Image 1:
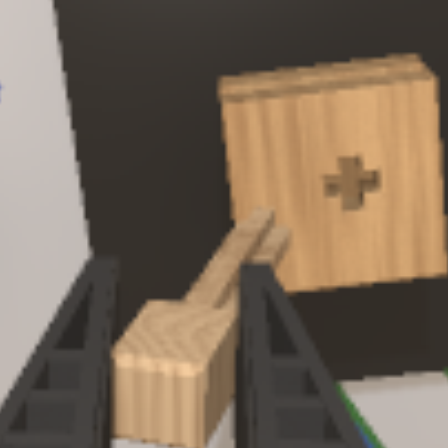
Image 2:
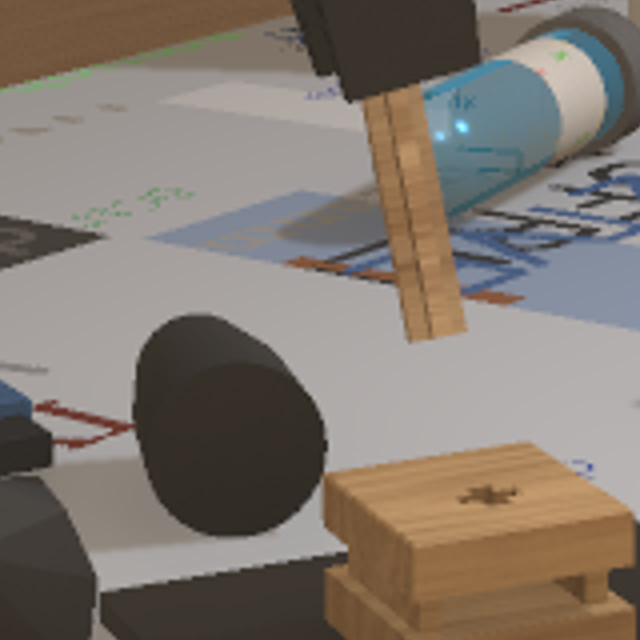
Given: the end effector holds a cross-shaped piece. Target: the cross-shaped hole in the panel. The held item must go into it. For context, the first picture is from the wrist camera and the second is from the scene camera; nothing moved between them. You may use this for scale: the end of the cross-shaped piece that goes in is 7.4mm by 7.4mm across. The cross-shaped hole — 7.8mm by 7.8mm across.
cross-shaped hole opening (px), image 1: (352, 184)
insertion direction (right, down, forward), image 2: [0.05, 0.95, 0.32]
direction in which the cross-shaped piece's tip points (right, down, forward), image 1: [0.29, -0.42, 0.86]
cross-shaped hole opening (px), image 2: (487, 494)

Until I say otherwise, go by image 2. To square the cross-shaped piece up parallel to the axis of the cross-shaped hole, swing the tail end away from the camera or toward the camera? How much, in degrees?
toward, 14°
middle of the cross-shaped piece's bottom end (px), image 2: (437, 337)
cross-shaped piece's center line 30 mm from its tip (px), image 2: (393, 105)

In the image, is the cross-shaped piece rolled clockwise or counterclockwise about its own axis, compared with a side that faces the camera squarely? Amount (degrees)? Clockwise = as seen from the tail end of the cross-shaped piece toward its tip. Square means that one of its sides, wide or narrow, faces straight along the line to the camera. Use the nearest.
Unclear from this view: somewhere between 0° and 33° counterclockwise. I'd look again from closer, or from another side.
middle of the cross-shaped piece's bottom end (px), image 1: (264, 233)
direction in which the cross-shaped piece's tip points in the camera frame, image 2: [0.19, 0.98, 0.06]
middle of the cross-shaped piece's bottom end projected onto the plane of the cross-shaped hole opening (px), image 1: (258, 199)

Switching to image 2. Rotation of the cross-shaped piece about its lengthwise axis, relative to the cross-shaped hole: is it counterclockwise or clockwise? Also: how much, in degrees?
clockwise, 9°
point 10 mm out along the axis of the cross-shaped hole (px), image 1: (360, 203)
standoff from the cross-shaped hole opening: 17 mm
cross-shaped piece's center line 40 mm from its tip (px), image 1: (181, 365)

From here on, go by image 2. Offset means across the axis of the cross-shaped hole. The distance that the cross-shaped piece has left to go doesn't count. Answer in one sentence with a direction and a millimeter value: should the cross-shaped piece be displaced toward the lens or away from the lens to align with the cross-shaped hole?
It should be displaced 13 mm toward the lens.

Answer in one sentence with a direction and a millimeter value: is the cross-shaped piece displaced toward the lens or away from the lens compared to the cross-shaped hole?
It is displaced 13 mm away from the lens.
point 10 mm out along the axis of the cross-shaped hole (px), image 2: (485, 418)
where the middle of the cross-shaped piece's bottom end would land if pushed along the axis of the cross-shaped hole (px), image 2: (441, 464)

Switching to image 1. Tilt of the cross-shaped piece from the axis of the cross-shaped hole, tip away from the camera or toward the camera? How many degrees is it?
0°
